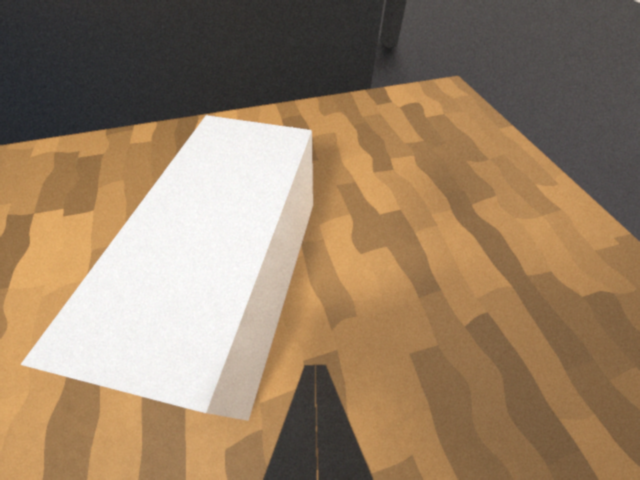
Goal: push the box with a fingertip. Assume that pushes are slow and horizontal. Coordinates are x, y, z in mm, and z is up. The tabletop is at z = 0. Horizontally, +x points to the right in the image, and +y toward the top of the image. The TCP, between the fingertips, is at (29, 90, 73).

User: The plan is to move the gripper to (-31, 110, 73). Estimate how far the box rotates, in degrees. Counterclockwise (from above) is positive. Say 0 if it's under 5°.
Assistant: -15

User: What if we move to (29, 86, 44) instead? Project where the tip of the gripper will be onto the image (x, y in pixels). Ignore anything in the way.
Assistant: (315, 394)

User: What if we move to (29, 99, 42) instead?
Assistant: (315, 365)

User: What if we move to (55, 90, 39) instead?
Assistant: (367, 384)

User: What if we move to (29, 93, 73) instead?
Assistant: (315, 366)

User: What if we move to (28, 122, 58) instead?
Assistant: (314, 311)

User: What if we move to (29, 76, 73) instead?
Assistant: (314, 414)
